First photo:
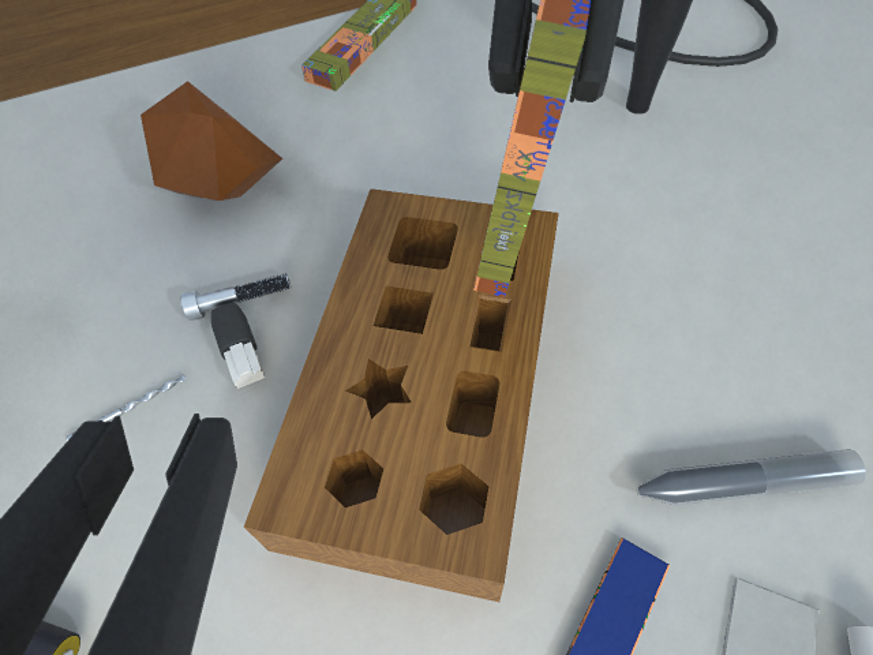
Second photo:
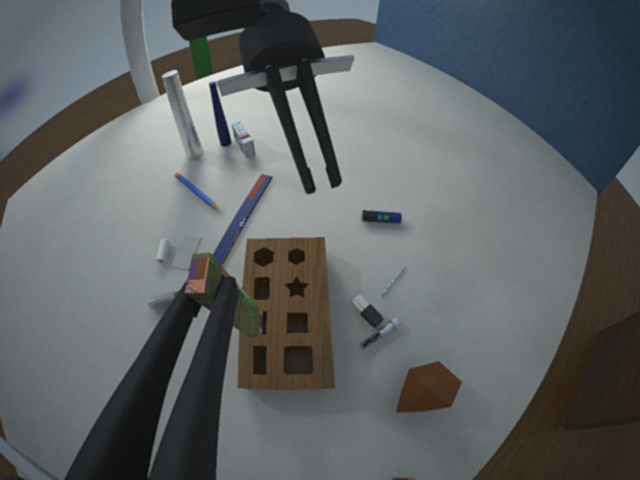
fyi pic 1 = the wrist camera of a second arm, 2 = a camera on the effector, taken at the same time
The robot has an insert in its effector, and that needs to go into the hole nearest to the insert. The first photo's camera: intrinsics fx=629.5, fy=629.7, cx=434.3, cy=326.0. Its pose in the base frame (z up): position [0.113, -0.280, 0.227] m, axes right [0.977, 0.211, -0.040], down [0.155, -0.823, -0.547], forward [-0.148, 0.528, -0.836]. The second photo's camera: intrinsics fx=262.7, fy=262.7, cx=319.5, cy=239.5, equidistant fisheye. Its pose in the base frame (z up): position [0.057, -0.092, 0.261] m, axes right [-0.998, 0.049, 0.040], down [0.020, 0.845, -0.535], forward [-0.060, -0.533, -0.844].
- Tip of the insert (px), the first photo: (494, 269)
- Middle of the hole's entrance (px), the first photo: (489, 322)
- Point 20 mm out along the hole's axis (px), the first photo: (491, 290)
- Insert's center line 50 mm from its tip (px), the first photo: (522, 162)
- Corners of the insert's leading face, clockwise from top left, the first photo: (484, 242), (513, 248), (504, 297), (473, 290)
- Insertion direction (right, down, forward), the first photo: [0.04, 0.55, 0.84]
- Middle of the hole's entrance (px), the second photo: (260, 322)
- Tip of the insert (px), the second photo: (255, 323)
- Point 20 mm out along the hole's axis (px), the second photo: (256, 316)
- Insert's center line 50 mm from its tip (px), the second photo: (232, 304)
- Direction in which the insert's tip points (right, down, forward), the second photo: [0.08, 0.53, 0.84]
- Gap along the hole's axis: 23.6 mm
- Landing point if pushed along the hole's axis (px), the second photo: (260, 330)
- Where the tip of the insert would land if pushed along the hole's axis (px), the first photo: (491, 307)
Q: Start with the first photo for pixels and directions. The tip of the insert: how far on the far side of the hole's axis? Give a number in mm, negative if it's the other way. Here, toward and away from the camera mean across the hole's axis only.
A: +6.8
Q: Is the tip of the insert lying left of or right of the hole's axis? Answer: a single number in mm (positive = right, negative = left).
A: +0.5
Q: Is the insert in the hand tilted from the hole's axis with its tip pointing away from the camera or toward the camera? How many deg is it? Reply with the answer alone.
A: Away, 1 degree
